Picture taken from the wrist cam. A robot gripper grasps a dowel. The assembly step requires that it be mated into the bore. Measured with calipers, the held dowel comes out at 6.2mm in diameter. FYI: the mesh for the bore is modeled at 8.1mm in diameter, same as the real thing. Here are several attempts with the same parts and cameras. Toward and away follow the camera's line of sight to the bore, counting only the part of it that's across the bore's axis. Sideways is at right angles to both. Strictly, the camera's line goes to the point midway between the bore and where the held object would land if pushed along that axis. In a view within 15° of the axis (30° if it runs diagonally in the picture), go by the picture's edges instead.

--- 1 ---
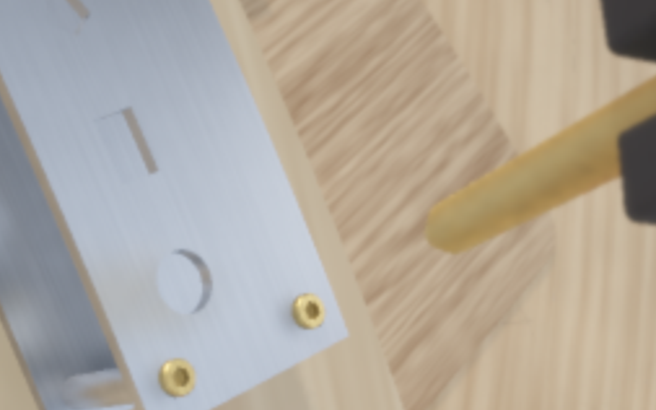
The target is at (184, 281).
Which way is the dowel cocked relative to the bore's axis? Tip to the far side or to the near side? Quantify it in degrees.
17 deg to the far side

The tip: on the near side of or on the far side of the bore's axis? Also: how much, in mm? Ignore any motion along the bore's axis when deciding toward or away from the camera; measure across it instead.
19.4 mm to the far side

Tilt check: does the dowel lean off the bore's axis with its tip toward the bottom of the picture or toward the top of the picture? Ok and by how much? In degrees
7 deg down
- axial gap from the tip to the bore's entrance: 25.5 mm

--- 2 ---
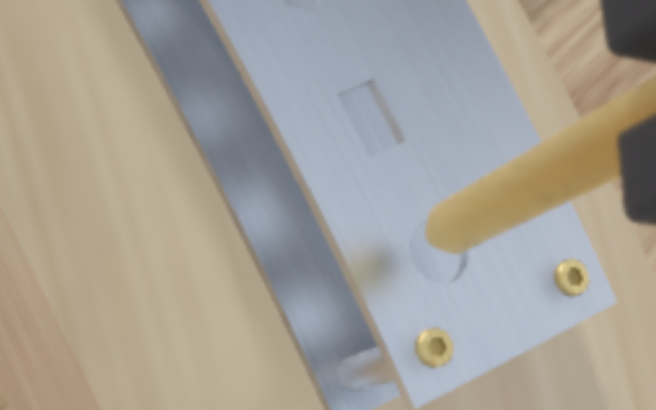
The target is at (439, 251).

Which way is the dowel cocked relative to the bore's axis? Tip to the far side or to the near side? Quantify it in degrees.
0 deg

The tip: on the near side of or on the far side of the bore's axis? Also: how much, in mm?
3.4 mm to the near side

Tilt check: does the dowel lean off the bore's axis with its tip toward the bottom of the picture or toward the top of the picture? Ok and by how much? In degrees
0 deg
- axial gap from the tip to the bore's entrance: 7.9 mm

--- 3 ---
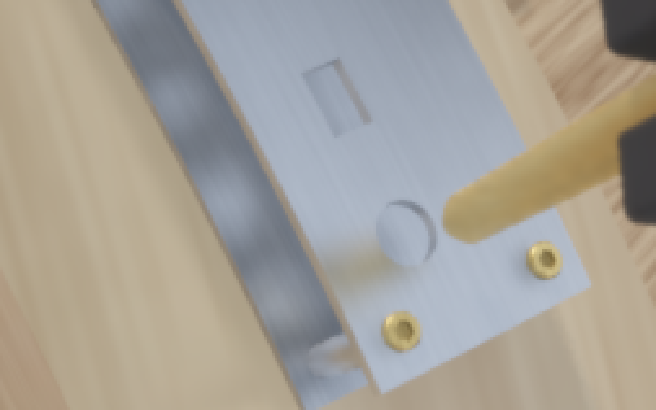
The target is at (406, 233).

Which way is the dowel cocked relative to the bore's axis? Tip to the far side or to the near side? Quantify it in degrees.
3 deg to the far side

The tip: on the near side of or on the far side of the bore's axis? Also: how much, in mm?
3.4 mm to the far side
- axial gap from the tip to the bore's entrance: 5.7 mm

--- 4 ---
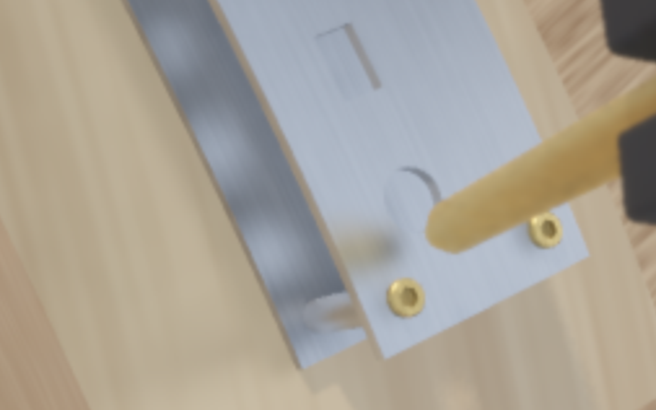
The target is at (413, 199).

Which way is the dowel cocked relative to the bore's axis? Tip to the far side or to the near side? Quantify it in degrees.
1 deg to the far side

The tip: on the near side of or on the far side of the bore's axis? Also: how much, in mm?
1.8 mm to the near side

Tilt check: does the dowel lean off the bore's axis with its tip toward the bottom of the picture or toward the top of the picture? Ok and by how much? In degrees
5 deg down
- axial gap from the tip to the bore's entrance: 6.2 mm

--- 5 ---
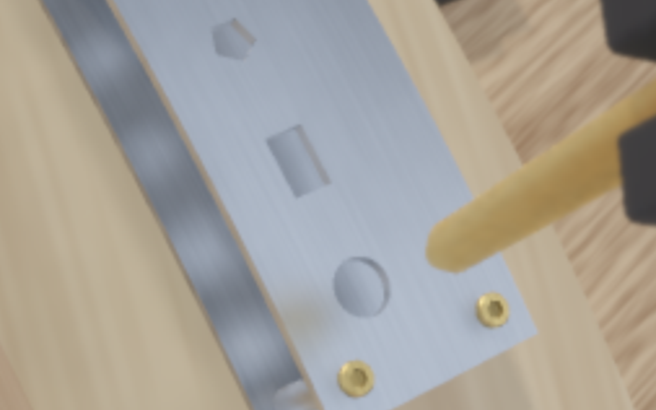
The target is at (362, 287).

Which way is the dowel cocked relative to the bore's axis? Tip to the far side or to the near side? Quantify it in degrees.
1 deg to the near side

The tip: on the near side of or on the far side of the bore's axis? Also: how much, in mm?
1.7 mm to the far side

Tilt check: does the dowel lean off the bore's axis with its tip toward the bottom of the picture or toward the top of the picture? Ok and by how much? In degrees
2 deg down
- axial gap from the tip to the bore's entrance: 19.3 mm

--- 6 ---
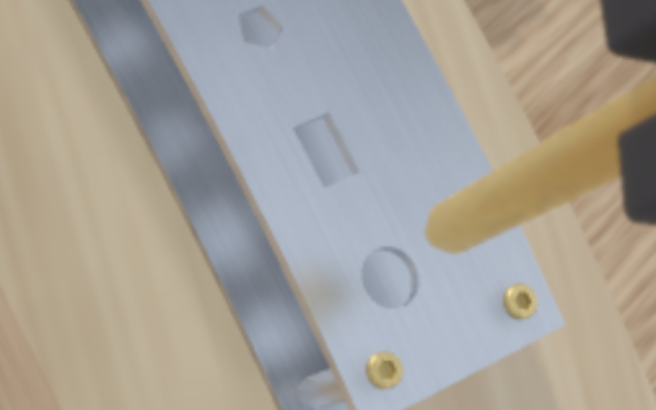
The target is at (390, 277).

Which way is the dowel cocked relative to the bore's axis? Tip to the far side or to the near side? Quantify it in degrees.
0 deg

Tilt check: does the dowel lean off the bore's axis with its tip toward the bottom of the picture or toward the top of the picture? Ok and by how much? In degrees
0 deg
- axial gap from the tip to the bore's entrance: 16.8 mm

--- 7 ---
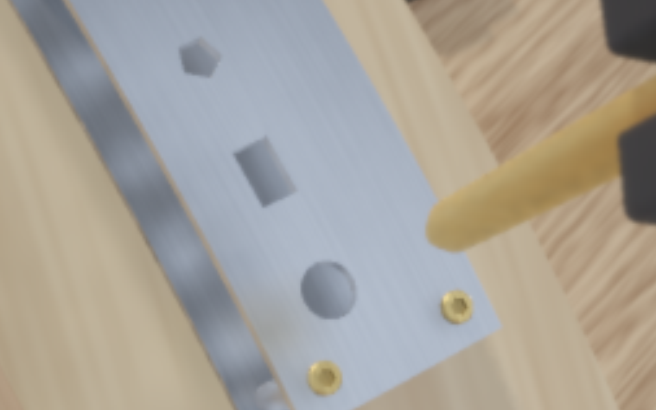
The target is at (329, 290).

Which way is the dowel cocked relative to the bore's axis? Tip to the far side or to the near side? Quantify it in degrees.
2 deg to the near side

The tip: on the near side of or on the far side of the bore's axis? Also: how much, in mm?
4.6 mm to the far side

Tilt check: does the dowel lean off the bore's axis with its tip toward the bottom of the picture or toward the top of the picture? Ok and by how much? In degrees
1 deg up
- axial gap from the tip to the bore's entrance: 28.0 mm

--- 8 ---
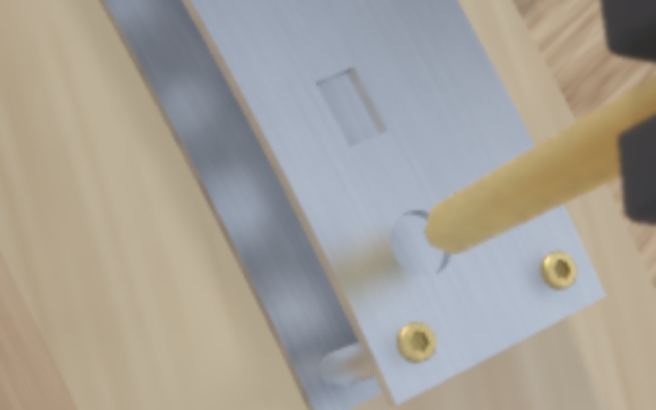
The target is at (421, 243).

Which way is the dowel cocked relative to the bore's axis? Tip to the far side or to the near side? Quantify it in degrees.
0 deg

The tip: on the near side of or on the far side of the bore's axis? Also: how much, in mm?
0.0 mm

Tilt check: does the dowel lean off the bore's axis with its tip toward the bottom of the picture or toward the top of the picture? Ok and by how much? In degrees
0 deg
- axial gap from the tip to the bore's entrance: 4.7 mm
